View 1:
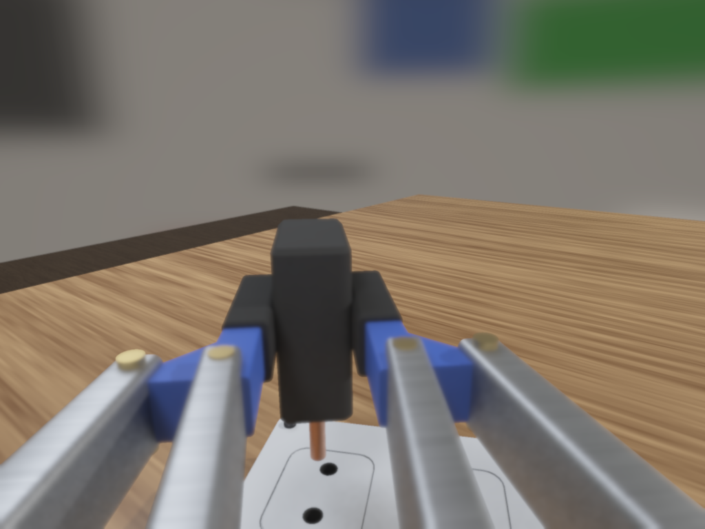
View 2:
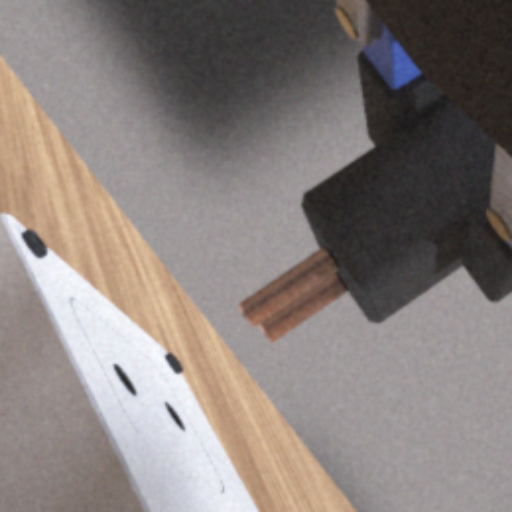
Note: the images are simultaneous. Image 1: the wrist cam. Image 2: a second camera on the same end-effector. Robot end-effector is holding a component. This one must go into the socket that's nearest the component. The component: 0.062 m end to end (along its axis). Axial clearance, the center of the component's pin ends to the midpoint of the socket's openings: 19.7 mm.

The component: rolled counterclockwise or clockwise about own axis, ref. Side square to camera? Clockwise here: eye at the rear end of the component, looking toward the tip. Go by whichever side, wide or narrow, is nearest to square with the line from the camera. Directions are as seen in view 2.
Clockwise
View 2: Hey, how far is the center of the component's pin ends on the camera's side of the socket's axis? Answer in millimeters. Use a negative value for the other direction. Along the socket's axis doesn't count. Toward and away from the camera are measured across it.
-1.1
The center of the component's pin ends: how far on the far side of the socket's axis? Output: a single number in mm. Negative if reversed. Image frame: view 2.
1.1
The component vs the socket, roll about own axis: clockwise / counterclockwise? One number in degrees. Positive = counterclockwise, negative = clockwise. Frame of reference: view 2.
17
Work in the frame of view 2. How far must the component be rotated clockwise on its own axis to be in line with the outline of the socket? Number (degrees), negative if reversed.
17
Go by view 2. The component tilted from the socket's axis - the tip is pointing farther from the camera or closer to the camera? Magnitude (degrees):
0 deg
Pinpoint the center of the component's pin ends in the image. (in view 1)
x=317, y=434
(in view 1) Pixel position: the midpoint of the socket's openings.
x=321, y=490
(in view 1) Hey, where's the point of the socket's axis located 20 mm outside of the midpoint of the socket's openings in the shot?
x=319, y=436
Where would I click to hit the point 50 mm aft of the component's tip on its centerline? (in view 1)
x=312, y=276
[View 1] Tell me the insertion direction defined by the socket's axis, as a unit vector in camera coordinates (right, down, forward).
[0.01, 0.96, 0.29]
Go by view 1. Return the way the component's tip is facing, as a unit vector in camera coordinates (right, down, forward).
[0.01, 0.96, 0.29]
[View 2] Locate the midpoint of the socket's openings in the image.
x=151, y=399
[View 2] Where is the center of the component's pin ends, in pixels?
x=254, y=325
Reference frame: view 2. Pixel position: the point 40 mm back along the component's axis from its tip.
x=453, y=191
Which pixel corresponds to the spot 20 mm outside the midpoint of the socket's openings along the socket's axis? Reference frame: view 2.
x=257, y=326
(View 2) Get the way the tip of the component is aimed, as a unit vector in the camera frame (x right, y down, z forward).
[-0.82, 0.56, -0.15]
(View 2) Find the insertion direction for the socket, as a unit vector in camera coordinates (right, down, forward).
[-0.82, 0.56, -0.15]
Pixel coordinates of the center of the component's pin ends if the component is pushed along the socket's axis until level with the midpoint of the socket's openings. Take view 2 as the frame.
x=151, y=396
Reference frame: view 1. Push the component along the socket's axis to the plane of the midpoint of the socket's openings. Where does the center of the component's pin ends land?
x=319, y=488
